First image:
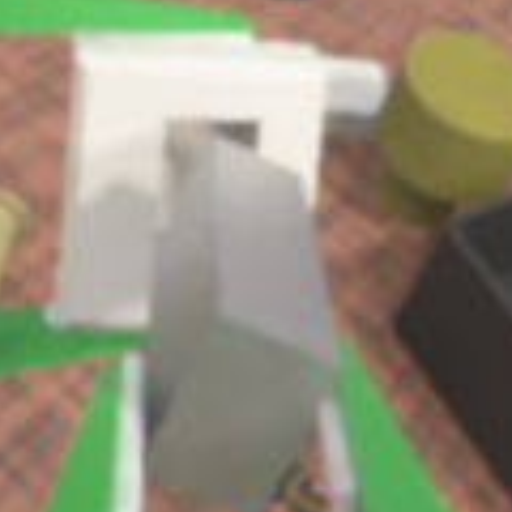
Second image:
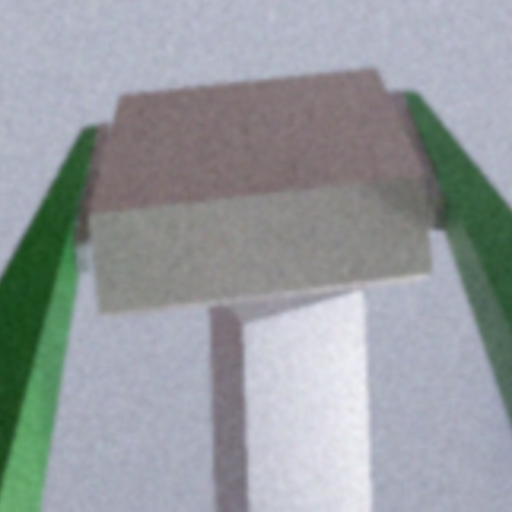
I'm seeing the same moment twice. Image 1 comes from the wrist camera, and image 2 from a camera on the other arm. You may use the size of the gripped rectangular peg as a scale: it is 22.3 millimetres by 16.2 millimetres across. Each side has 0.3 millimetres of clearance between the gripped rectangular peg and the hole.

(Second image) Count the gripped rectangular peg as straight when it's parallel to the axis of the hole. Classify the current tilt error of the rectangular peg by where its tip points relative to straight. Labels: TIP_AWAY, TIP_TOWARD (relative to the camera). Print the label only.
TIP_AWAY

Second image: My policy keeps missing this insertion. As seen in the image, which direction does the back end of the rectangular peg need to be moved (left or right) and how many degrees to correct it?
Right, 3.0 degrees

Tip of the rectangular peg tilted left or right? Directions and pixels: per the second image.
Right

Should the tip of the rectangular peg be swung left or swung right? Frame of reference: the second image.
It should be swung left.

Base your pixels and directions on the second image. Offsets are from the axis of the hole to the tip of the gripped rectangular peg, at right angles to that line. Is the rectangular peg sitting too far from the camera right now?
Yes

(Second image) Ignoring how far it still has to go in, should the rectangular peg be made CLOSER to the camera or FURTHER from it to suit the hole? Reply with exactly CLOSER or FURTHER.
CLOSER

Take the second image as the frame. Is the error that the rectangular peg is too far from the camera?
Yes
